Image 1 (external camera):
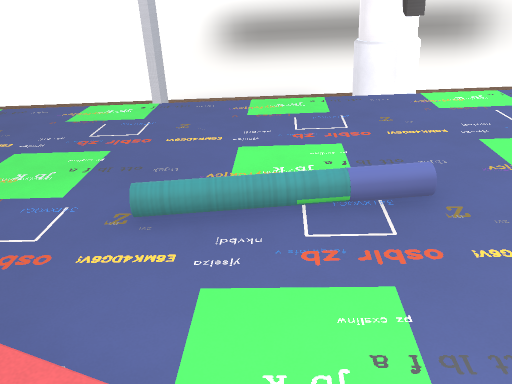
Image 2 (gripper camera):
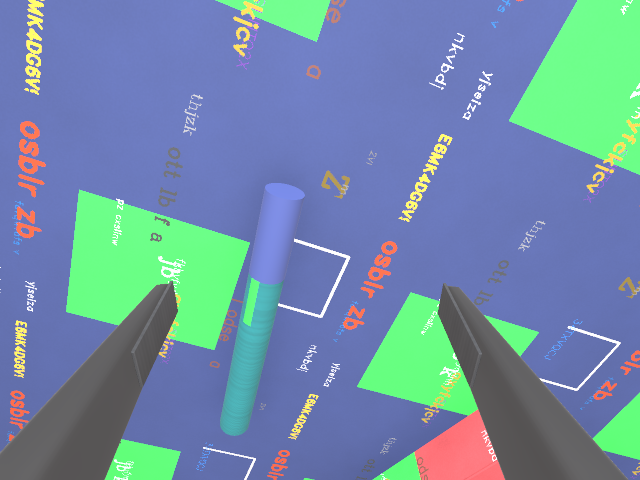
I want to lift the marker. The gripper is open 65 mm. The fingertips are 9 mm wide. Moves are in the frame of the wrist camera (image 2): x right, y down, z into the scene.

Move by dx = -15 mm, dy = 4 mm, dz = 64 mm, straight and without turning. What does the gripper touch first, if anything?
Nothing
